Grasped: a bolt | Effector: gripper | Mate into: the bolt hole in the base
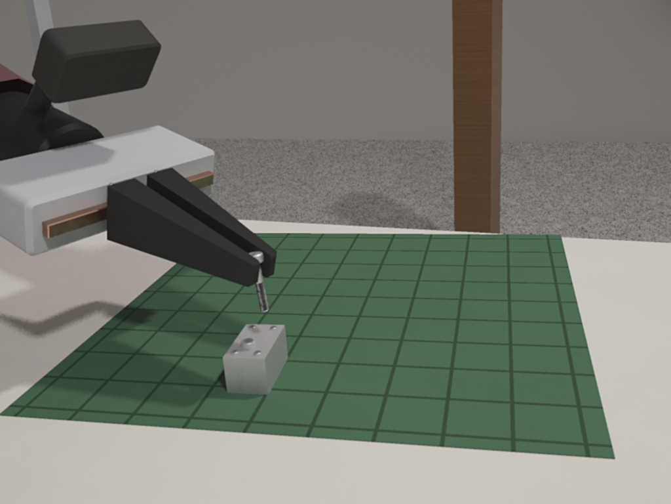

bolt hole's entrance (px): [248, 340]
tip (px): [264, 310]
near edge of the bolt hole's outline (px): [248, 342]
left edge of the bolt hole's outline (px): [242, 341]
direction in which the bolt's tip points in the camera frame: [0.15, 0.95, 0.27]
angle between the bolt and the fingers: 68 degrees
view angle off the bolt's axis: 71 degrees
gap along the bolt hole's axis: 18.0 mm
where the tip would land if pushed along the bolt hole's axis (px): [267, 339]
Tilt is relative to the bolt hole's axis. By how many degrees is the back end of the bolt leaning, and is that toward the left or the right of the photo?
4°, toward the left.
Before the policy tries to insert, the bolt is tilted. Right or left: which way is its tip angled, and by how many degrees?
Right, 4 degrees
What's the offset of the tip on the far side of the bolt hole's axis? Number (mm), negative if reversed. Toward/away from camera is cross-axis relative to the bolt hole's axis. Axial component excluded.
-1.7
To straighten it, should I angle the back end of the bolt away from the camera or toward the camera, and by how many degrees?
Toward the camera, 4 degrees
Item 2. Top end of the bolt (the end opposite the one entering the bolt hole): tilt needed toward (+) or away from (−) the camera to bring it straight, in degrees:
4°
